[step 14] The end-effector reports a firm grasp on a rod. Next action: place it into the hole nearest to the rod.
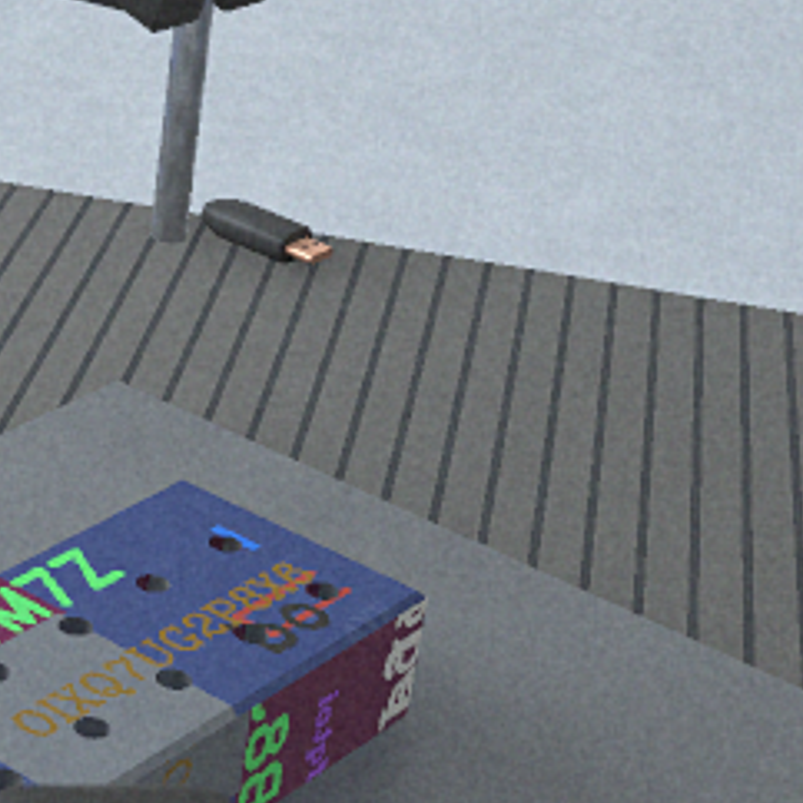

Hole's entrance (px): (92, 728)
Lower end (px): (167, 236)
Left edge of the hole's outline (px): (73, 725)
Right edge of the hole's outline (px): (111, 730)
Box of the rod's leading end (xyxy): [149, 230, 185, 243]
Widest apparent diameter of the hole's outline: 38 px
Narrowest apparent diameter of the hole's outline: 22 px
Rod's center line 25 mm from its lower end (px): (191, 38)
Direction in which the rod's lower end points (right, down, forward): [-0.05, 0.92, 0.39]
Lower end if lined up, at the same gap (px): (147, 228)
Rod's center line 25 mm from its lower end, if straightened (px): (190, 40)
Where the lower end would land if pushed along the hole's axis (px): (109, 738)
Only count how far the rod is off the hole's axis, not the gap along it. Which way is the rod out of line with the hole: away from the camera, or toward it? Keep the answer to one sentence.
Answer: It is out of line toward the camera.
